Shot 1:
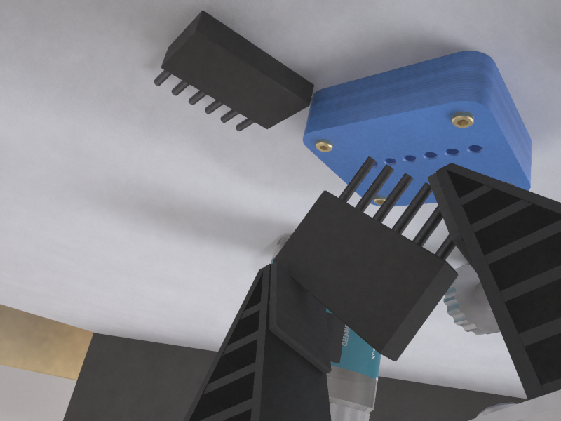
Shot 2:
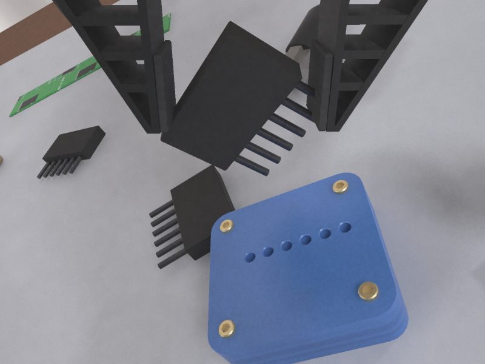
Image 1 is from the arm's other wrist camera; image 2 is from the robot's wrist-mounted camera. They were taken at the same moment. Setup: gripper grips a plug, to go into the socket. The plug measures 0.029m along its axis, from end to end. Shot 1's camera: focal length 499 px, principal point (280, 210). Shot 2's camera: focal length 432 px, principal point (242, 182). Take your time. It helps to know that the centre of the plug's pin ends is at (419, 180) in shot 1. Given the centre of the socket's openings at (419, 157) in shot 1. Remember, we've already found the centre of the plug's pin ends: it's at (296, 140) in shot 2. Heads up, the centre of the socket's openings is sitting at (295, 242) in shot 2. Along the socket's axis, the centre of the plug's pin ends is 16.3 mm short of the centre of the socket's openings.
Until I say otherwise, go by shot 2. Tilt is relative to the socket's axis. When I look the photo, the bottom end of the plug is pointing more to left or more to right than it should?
right
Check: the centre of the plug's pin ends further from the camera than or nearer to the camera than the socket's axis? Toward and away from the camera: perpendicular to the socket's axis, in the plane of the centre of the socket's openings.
Further
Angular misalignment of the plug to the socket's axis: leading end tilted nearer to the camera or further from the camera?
Nearer
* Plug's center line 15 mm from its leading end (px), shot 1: (372, 245)
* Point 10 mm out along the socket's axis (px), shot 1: (415, 195)
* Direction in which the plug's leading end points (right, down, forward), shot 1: [0.59, -0.81, 0.02]
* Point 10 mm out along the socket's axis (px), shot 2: (280, 219)
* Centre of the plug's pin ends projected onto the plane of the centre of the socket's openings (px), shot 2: (318, 182)
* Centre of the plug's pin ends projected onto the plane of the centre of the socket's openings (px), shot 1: (427, 109)
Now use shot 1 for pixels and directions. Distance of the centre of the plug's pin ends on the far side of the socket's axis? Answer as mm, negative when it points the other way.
-19.3
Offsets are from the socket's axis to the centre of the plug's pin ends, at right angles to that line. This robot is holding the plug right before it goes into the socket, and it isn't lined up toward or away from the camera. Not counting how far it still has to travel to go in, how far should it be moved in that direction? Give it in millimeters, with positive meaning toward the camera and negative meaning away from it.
-19.3 mm
